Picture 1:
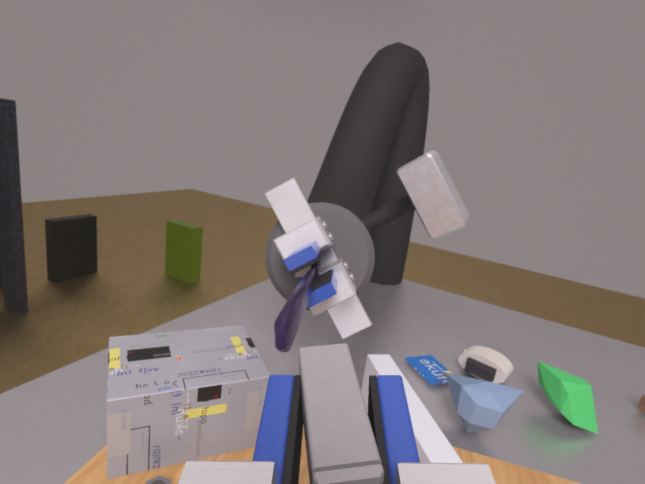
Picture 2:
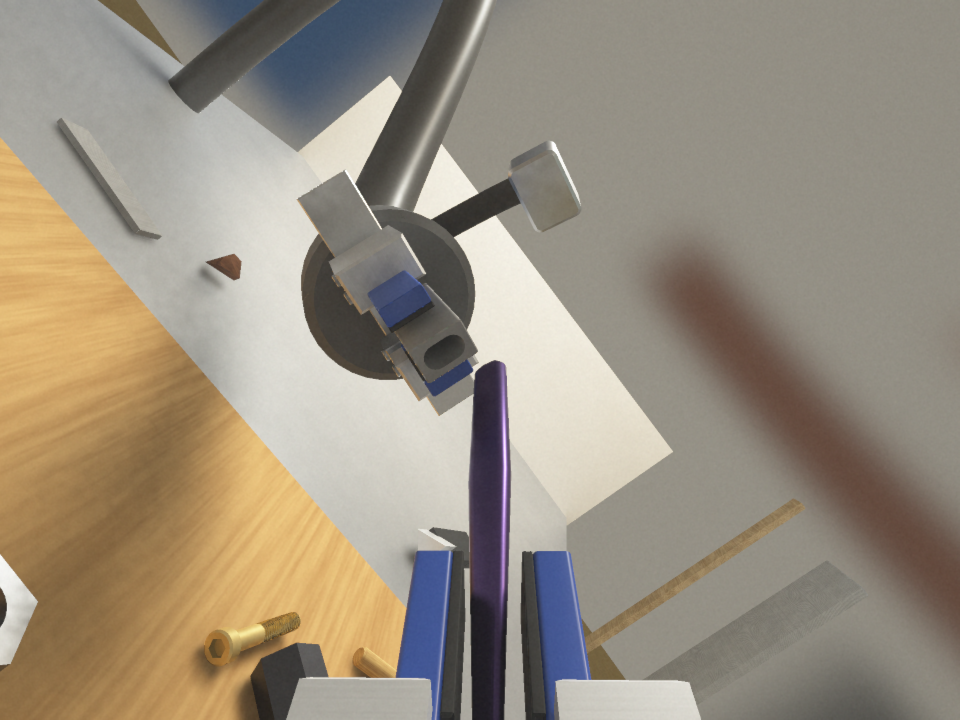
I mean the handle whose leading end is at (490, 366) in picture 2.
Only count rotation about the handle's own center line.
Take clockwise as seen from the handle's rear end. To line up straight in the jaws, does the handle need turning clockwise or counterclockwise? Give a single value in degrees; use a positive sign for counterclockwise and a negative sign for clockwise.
-27
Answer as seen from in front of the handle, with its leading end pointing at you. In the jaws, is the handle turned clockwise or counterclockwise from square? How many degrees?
27° clockwise
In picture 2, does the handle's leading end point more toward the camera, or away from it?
Away
